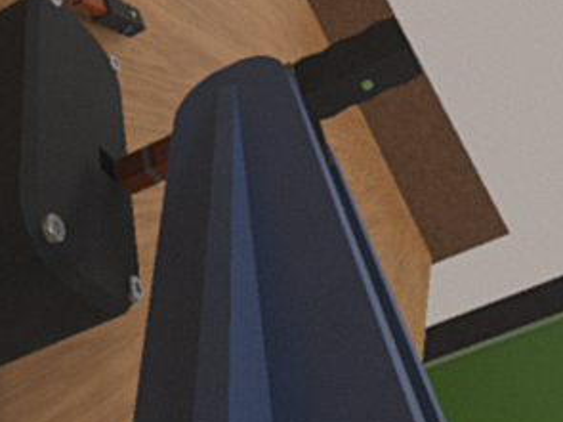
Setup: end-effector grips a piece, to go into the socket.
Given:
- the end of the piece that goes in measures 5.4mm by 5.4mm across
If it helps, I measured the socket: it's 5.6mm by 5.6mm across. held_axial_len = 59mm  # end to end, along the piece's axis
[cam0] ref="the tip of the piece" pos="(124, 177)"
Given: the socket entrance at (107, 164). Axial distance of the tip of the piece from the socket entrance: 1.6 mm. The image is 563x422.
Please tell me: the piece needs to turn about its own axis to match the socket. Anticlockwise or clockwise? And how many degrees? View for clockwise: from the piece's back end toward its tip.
Unclear from this view: probably between 14° clockwise and 18° anticlockwise. A closer look or another angle would help.

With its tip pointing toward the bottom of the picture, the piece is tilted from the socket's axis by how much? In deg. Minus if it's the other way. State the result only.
0

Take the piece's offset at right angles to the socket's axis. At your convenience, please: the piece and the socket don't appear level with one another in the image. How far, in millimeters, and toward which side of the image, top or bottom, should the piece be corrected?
Toward the top, 4 mm

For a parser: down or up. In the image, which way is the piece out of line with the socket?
down

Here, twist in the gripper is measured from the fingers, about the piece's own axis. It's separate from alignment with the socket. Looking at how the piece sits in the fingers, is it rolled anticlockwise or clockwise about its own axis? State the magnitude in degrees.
Hard to tell from this view: probably between 13° anticlockwise and 46° anticlockwise. A closer look or another angle would help.

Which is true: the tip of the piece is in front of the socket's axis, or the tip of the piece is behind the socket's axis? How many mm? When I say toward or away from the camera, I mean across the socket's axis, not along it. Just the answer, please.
Behind, 1 mm
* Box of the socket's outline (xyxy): [98, 145, 116, 183]
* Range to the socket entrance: 14.2 cm
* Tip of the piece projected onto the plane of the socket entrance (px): (117, 180)
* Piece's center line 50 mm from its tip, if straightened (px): (362, 66)
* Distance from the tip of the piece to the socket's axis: 4 mm
